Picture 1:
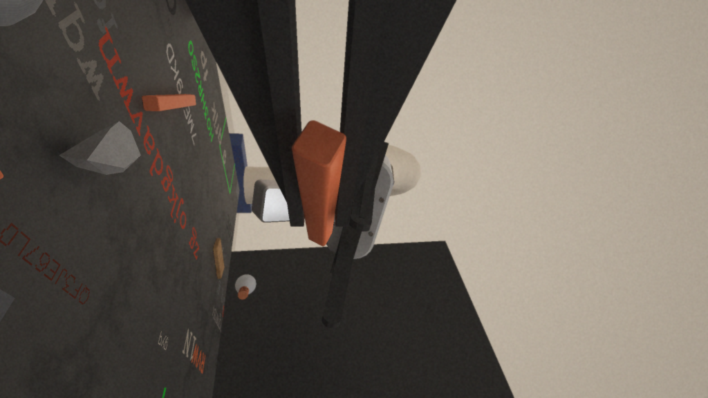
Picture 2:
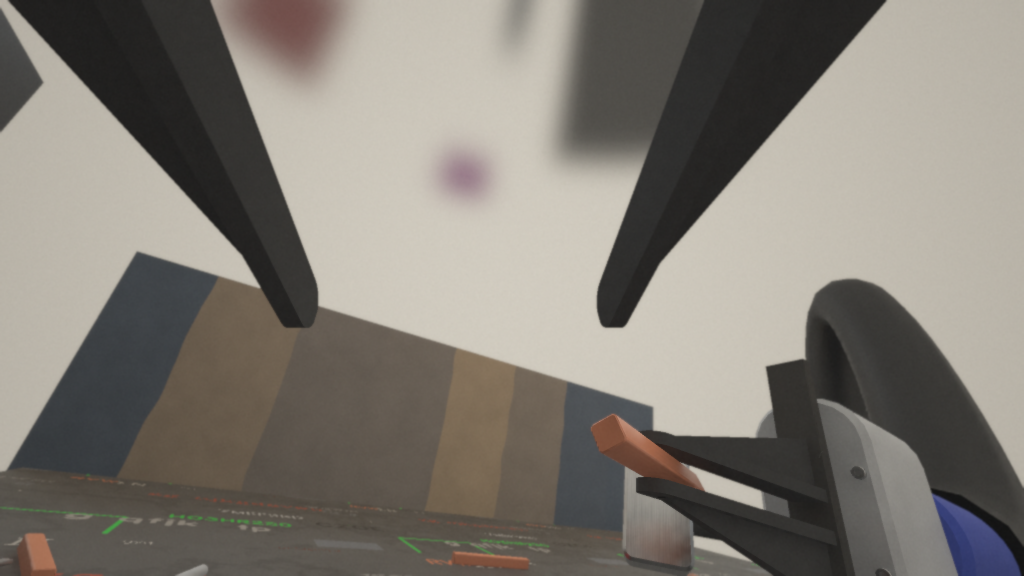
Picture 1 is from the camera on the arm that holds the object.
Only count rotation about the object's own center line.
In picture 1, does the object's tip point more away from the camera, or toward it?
Away

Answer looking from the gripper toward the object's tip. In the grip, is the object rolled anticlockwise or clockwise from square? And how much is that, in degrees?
Clockwise, 27°

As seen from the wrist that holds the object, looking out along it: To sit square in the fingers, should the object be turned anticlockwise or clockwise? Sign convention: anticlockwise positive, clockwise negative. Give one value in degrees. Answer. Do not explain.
+27

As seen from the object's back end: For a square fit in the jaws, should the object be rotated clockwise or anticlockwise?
Anticlockwise
